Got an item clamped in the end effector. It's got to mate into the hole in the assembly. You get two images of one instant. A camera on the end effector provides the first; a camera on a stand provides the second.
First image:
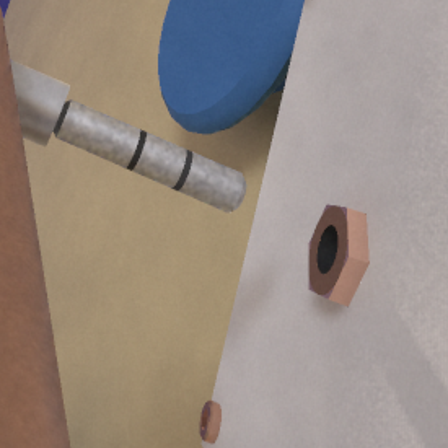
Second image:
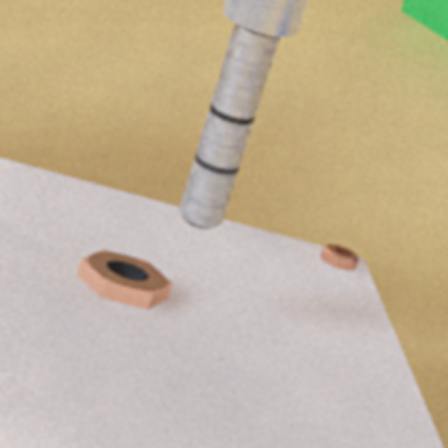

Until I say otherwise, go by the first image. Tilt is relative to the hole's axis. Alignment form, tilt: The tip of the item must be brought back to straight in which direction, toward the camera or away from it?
The tip must be brought back 3° toward the camera.

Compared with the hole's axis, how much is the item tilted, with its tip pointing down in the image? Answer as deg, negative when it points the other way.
5

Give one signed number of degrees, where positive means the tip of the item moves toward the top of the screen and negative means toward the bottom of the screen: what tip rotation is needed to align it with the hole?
5

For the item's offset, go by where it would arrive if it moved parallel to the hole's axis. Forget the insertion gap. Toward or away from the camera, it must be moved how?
Toward the camera

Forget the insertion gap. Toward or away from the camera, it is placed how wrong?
Too far away from the camera
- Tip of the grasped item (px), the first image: (239, 195)
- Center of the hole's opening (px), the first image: (327, 249)
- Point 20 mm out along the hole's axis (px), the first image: (187, 200)
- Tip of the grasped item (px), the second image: (198, 221)
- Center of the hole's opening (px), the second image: (127, 270)
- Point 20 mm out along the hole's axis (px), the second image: (169, 143)
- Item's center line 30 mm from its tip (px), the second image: (260, 20)
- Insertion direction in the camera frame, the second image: [-0.29, 0.83, 0.48]
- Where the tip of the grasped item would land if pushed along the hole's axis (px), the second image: (174, 292)
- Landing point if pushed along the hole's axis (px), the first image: (313, 220)
